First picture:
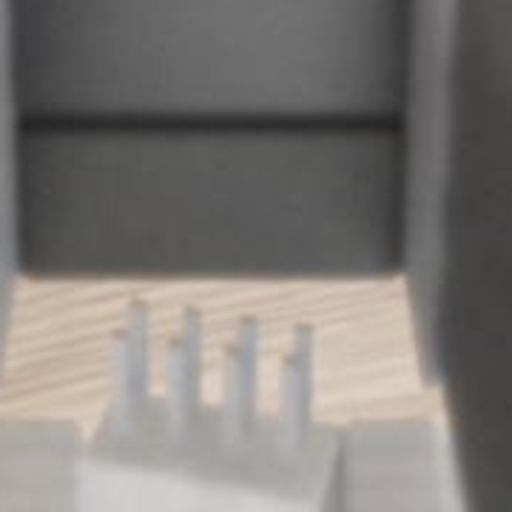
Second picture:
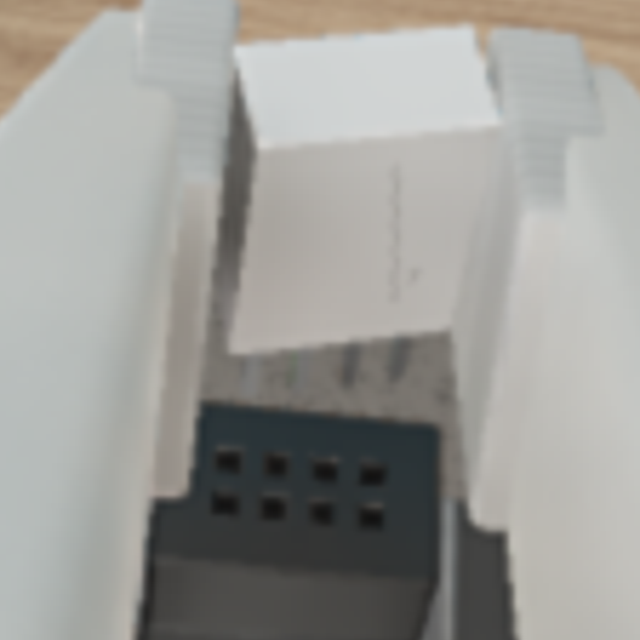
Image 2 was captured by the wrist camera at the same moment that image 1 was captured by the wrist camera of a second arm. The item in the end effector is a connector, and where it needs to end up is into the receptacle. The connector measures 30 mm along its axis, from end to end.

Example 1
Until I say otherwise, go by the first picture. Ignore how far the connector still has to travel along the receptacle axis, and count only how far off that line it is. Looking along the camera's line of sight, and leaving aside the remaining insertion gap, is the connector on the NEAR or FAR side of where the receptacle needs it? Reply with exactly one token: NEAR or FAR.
FAR

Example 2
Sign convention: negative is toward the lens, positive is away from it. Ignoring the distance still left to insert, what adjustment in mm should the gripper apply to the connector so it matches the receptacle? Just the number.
-4.2
